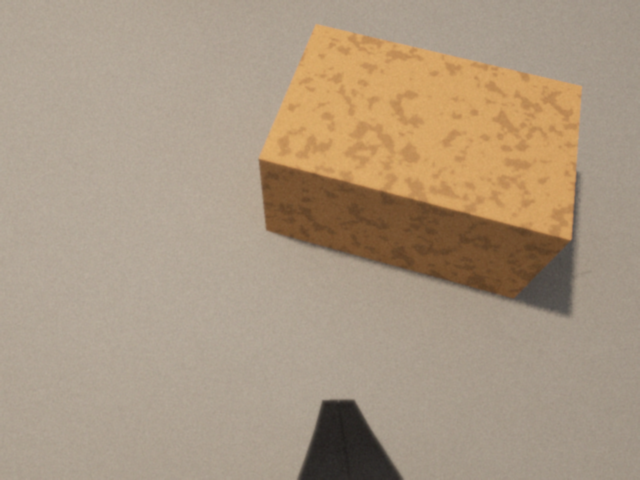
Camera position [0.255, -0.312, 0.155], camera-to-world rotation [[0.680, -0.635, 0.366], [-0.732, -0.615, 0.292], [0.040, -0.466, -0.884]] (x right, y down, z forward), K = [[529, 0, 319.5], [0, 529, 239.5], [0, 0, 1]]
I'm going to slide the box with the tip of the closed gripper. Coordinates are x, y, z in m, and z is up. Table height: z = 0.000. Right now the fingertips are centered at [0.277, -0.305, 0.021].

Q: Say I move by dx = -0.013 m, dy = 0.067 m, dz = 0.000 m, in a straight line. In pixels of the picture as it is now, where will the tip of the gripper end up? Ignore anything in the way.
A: [121, 280]

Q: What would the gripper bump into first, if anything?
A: Nothing

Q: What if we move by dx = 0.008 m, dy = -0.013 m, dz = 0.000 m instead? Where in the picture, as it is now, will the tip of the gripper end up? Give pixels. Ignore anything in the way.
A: [398, 432]
